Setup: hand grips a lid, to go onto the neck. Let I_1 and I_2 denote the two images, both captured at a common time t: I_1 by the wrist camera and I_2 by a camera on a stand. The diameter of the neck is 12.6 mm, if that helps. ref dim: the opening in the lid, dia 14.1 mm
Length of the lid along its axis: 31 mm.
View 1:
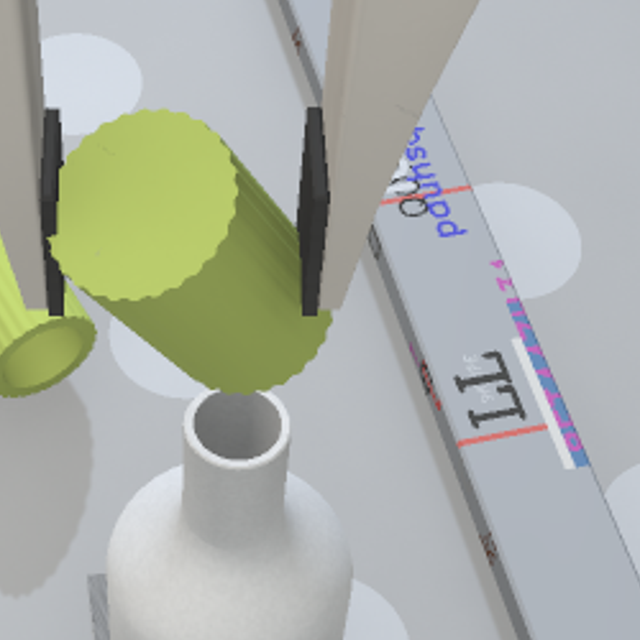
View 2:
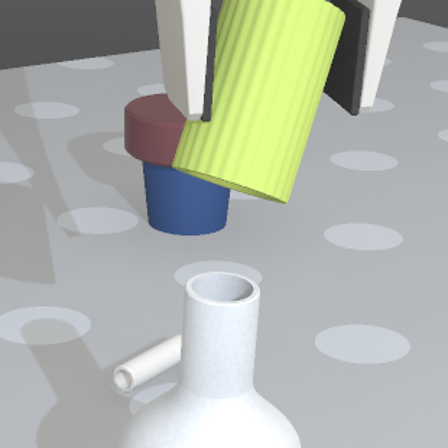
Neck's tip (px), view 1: (237, 423)
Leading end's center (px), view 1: (248, 310)
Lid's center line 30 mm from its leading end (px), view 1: (143, 207)
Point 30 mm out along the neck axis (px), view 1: (247, 254)
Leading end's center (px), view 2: (229, 185)
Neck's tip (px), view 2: (222, 287)
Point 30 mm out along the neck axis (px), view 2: (234, 115)
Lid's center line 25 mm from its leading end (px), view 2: (276, 34)
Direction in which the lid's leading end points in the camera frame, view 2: [-0.30, 0.95, 0.01]
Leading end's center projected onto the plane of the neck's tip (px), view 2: (222, 292)
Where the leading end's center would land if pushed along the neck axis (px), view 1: (242, 412)

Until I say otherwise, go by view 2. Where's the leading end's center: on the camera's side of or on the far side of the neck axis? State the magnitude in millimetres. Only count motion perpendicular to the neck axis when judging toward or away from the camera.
Camera's side, 2 mm

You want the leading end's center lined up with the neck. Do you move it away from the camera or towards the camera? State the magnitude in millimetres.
Away, 2 mm

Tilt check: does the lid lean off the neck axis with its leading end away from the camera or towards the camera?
Towards

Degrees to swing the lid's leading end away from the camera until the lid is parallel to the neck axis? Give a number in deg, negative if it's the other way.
25.5

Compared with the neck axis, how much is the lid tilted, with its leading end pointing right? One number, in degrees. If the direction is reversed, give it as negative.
-13.3

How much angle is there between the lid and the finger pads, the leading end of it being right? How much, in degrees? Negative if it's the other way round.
-21.5
